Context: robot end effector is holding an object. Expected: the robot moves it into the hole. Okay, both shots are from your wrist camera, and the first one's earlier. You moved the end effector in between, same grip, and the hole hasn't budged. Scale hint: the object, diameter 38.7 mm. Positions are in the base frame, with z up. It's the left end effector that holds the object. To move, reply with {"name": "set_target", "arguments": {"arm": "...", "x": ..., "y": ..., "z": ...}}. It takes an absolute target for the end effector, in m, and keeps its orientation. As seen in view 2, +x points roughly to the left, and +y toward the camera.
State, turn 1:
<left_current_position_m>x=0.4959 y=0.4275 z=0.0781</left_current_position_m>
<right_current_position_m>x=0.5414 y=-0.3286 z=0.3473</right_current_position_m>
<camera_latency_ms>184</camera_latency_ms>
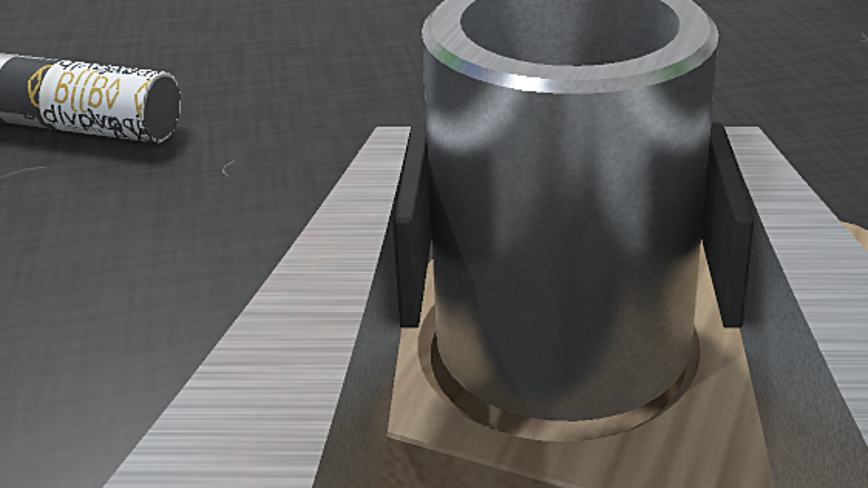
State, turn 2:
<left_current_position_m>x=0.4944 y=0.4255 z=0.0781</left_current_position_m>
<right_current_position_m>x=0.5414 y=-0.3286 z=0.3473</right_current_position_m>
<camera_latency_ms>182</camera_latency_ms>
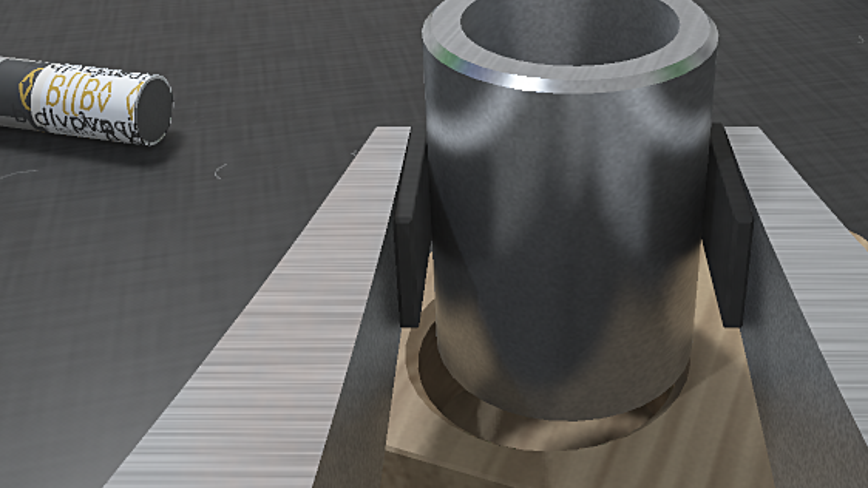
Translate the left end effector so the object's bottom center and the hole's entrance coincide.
{"name": "set_target", "arguments": {"arm": "left", "x": 0.4968, "y": 0.4261, "z": 0.0753}}

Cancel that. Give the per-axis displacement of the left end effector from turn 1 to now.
x=-0.0015 y=-0.0020 z=0.0000

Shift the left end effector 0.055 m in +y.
{"name": "set_target", "arguments": {"arm": "left", "x": 0.4944, "y": 0.4805, "z": 0.0781}}
